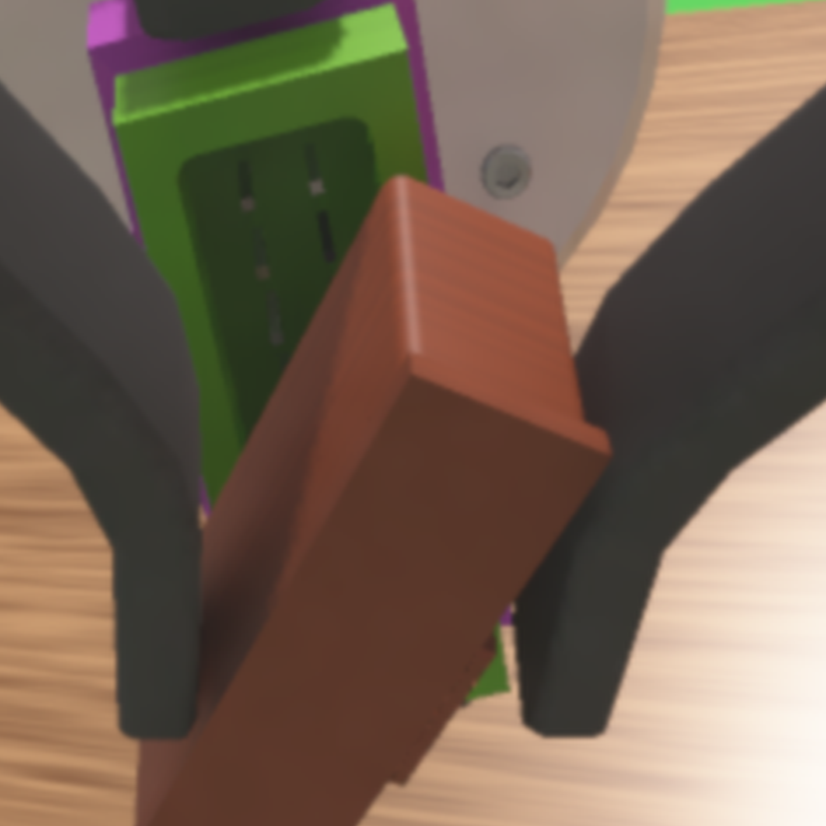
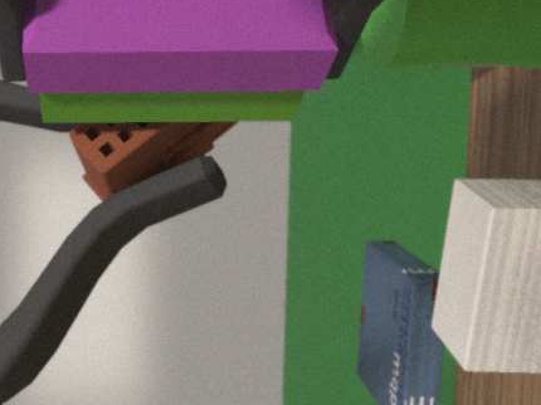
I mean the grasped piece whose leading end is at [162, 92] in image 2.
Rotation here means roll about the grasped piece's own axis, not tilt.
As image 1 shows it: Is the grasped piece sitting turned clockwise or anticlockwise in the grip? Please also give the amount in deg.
clockwise, 23°
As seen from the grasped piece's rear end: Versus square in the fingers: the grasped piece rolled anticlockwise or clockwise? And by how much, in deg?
clockwise, 23°
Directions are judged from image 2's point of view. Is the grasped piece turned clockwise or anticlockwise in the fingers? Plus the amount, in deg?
anticlockwise, 23°
